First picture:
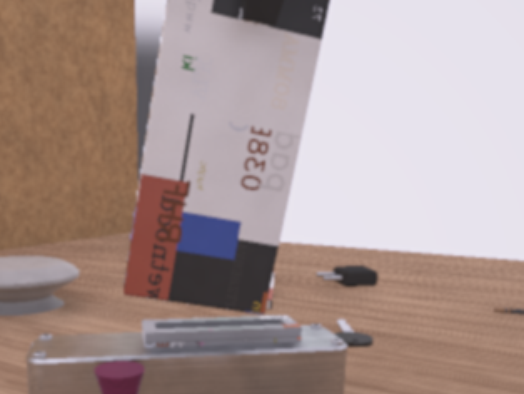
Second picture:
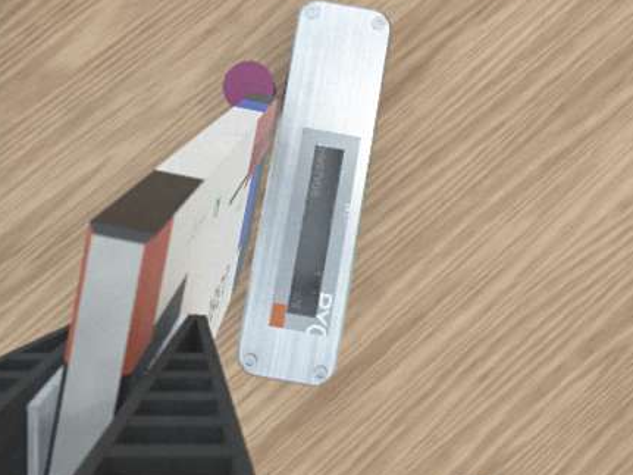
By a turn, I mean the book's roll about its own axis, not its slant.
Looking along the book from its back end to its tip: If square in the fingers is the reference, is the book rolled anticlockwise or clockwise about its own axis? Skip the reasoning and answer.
Clockwise

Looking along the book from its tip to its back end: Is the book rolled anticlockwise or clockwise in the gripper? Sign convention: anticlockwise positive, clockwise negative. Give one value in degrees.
+11
